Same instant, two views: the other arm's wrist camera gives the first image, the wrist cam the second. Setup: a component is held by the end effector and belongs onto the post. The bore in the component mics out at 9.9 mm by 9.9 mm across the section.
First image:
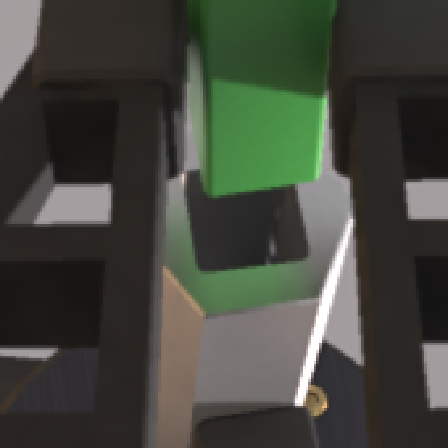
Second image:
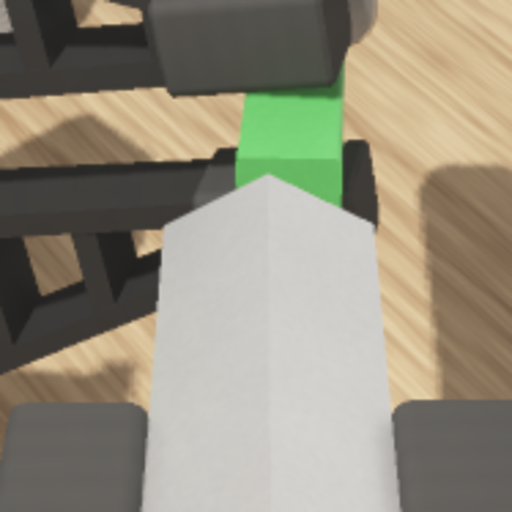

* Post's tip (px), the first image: (252, 139)
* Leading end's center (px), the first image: (245, 214)
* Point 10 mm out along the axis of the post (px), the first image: (251, 200)
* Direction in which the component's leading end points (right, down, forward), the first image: [0.07, -0.60, -0.79]
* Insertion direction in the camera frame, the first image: [0.02, -0.64, -0.77]
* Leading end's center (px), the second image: (269, 272)
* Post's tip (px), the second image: (288, 204)
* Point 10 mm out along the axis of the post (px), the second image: (284, 265)
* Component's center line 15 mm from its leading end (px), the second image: (269, 384)
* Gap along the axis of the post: 10 mm
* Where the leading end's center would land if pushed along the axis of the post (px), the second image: (274, 211)
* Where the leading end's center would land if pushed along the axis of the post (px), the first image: (246, 153)

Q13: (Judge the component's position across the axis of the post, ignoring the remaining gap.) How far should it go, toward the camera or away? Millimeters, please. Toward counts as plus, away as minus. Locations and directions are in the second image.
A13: +1 mm

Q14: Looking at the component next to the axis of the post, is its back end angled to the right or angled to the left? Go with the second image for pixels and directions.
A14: Right

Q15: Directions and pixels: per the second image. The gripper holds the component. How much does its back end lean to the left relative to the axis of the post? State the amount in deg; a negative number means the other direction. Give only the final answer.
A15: -3

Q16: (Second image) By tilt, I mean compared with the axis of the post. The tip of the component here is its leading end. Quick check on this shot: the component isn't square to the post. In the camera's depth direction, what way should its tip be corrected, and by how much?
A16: Away from the camera, 2°

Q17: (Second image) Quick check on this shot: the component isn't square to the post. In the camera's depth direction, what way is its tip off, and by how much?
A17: Toward the camera, 2°

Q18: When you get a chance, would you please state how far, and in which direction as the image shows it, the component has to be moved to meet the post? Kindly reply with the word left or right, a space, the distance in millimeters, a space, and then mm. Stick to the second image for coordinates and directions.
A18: right 1 mm

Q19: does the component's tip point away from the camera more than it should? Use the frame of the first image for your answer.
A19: no

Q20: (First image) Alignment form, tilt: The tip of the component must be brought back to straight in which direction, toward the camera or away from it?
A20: The tip must be brought back 3° away from the camera.
